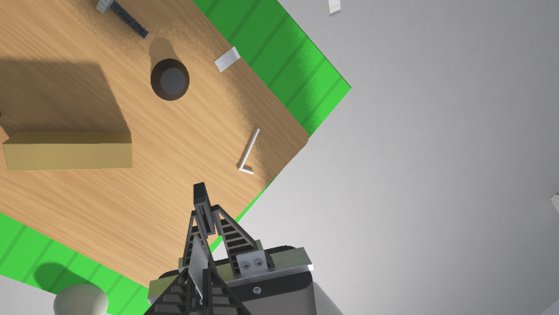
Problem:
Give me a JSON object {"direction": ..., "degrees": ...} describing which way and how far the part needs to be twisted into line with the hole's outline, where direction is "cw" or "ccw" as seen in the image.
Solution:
{"direction": "cw", "degrees": 8}

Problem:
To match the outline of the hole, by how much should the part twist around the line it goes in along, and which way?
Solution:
Clockwise, 8°.

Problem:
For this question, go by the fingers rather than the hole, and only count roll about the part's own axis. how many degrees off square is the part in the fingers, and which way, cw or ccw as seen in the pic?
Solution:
26° ccw

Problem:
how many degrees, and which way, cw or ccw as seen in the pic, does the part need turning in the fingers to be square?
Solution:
26° cw

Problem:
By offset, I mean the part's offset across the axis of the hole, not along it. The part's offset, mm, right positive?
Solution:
-2.5 mm

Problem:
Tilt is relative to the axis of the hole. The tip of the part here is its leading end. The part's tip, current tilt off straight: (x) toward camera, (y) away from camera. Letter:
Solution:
y

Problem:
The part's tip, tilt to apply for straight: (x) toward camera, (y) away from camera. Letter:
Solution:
x

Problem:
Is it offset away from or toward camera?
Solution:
Away

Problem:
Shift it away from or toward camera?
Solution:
Toward

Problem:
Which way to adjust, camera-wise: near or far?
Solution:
Near.

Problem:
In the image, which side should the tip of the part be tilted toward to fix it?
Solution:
Left

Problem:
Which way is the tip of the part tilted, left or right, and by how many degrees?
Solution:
Right, 5 degrees
